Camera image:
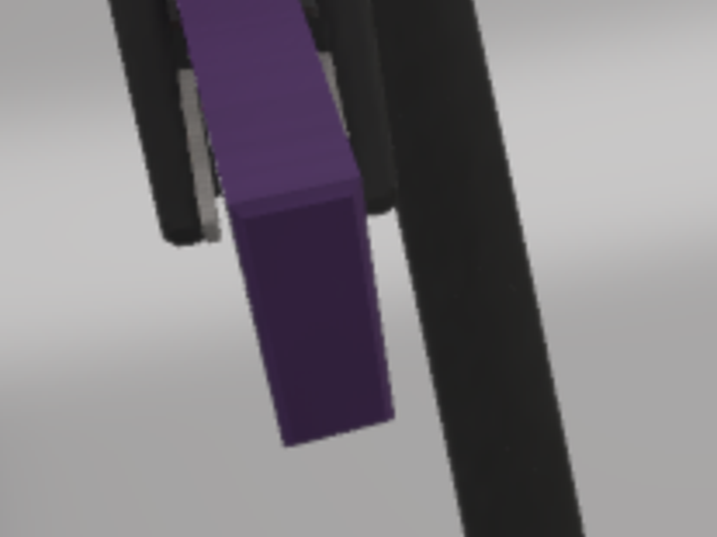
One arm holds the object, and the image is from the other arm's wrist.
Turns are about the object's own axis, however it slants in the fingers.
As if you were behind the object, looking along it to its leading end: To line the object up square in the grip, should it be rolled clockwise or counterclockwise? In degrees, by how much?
counterclockwise, 2°
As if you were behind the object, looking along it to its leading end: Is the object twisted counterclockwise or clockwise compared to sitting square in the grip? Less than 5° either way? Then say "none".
none
